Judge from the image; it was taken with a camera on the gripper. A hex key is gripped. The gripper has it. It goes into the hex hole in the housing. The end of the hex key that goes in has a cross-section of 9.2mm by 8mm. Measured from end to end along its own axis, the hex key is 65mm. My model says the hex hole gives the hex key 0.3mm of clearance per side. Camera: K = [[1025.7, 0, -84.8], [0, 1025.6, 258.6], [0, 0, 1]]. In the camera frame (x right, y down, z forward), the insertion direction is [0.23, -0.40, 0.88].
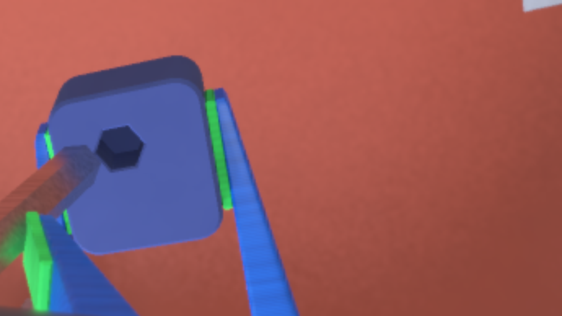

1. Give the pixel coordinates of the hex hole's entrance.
x=119, y=148
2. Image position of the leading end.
x=80, y=163
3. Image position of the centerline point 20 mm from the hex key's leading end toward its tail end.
x=38, y=202
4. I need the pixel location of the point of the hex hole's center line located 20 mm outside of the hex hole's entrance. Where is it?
x=113, y=181
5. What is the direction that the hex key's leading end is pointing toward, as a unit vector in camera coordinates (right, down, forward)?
[0.51, -0.42, 0.75]
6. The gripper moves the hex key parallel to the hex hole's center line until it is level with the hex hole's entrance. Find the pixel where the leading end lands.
x=83, y=151
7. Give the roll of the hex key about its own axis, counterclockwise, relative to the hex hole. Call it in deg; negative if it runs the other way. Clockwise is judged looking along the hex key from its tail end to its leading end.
-1
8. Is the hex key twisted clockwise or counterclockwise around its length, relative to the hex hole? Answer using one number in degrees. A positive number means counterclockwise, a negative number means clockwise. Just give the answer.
-1
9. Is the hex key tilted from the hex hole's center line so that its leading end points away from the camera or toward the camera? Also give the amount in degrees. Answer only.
Toward, 7°
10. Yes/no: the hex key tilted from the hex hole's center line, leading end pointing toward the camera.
Yes
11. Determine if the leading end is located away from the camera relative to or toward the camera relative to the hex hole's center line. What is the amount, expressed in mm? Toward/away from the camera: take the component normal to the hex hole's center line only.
Away, 2 mm
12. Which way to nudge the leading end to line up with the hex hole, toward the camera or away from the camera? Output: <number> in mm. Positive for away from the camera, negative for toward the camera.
-2
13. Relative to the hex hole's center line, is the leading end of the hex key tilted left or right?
Right
